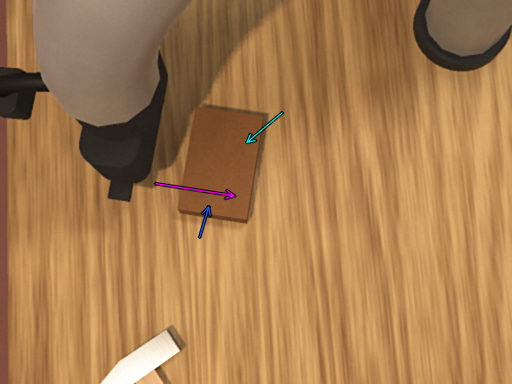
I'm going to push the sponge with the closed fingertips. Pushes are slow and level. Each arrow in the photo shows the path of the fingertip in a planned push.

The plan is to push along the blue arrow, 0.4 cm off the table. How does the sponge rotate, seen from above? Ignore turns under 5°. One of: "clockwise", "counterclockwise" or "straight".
straight
